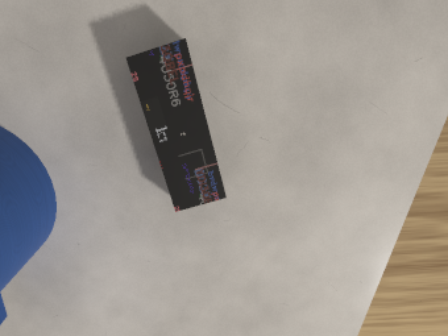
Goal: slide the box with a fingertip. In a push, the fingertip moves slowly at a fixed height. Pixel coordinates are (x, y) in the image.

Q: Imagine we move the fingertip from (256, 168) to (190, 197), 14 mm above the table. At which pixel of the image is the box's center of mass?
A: (180, 130)

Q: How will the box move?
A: It slides, and turns clockwise by about 30° (seen from above).
